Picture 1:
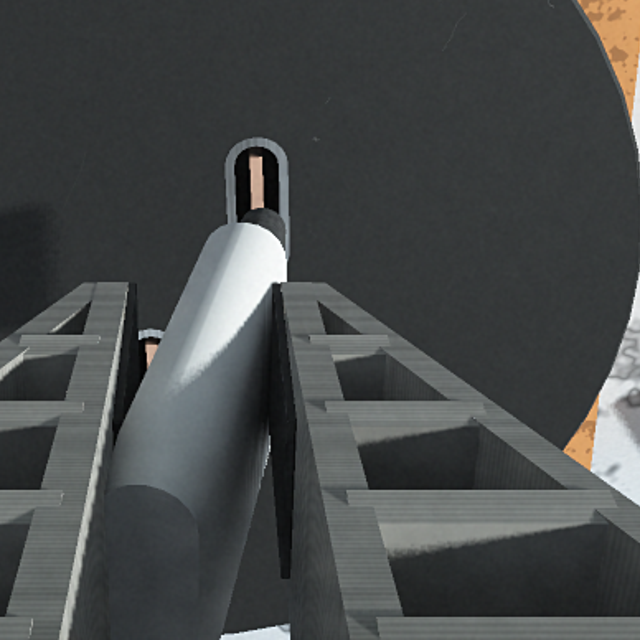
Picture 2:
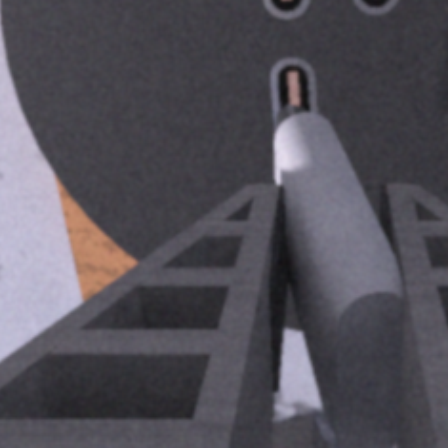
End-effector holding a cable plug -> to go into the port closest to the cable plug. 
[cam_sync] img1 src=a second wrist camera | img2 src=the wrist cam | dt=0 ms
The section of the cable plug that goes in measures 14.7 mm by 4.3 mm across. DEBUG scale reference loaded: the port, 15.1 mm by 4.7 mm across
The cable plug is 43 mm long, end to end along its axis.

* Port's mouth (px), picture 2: [295, 110]
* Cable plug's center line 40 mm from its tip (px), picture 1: [160, 571]

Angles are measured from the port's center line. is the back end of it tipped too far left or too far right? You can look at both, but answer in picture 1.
left

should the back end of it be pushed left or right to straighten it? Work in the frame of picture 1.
right
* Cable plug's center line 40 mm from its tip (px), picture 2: [364, 356]

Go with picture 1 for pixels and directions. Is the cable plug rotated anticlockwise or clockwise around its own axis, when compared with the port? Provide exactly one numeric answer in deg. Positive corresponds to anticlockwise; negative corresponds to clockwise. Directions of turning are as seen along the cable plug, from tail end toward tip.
-3
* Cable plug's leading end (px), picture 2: [291, 152]

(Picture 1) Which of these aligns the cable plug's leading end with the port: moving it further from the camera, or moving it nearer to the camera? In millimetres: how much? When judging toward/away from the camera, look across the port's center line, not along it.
0 mm
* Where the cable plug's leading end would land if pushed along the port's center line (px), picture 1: [256, 210]
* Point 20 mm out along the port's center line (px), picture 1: [267, 308]
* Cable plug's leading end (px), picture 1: [262, 274]
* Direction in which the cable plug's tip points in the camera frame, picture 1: [0.21, -0.41, 0.89]
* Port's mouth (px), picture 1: [257, 209]
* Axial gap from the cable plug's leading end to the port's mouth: 14 mm

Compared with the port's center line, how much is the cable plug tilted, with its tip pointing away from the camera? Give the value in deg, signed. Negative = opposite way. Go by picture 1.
2
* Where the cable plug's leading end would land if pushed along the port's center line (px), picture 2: [296, 109]
